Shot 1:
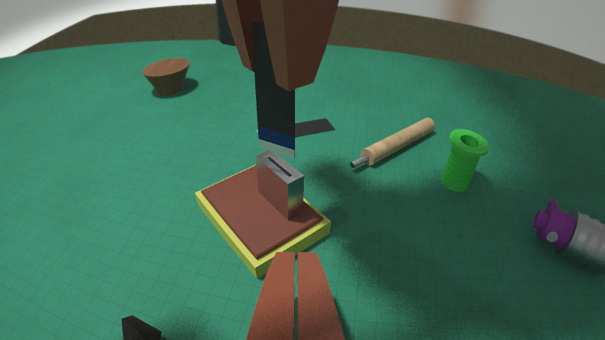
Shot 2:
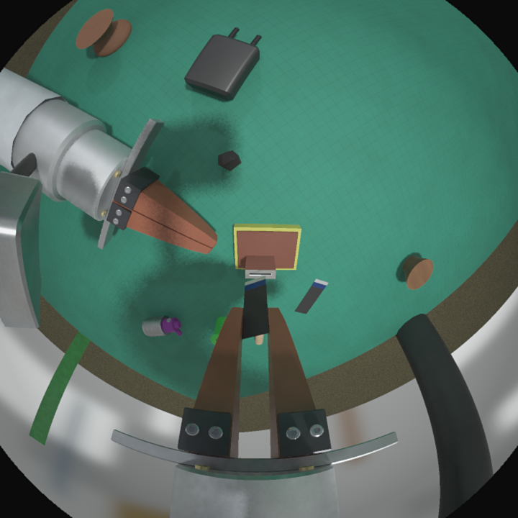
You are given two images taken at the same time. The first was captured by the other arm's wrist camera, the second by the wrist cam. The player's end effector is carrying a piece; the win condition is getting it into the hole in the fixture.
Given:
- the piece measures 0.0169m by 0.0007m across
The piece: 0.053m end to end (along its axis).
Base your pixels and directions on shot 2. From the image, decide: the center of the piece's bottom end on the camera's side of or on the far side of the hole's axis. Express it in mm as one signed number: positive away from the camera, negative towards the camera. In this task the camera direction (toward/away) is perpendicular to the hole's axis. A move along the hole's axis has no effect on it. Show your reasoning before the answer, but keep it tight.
Shot 2: tip at (255, 279), hole at (260, 274)
Shot 1: tip at (276, 151), hole at (278, 165)
Let g be the gap along the axis, d the offset away from shot 2's camera, and s the offset to the right in shot 2
s ≈ -4.0 mm
In shot 2 it looks 3.6 mm out along the axis: 0.59 g + 0.81 d + 0.02 s = 3.6
In shot 1 it looks -0.7 mm across the axis (right is positive): 0.81 d - 0.59 s = -0.7
Solving: g = 11.4 mm, d = -3.8 mm
=> -3.8
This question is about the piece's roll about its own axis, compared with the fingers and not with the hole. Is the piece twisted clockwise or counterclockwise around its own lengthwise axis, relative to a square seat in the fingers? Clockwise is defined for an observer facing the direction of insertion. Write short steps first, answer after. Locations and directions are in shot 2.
Across its tip, its midline runs from (245, 282) to (265, 275)
Square in the fingers, that would run from (244, 279) to (266, 279)
So it's rolled about 24° counterclockwise
=> counterclockwise
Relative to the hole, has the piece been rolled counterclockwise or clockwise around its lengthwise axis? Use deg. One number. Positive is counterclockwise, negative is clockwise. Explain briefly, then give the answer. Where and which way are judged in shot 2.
Across its tip, its midline runs from (245, 282) to (265, 275)
Matched to the hole, that would run from (244, 279) to (266, 279)
So it's rolled about 24° counterclockwise
=> 24
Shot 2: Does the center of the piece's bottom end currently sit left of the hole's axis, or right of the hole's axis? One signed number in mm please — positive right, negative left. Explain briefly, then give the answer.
Tip at (255, 279), hole at (260, 274)
Gap along the axis ≈ 11.5 mm
Pushed straight in, it lands at (255, 270)
Its miss has a component of 5.0 px left
Scale that way ≈ 1.23 px/mm
Offset = 5.0 / 1.23 = 4.1 mm
=> -4.1
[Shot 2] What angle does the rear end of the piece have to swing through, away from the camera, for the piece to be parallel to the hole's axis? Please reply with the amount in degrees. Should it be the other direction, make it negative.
0
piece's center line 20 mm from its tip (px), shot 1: (275, 109)
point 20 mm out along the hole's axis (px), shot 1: (277, 127)
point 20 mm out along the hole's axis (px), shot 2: (260, 290)
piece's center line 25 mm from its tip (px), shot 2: (255, 302)
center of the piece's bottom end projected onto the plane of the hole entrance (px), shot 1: (277, 173)
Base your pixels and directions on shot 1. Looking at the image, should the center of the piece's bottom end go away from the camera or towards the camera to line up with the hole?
away
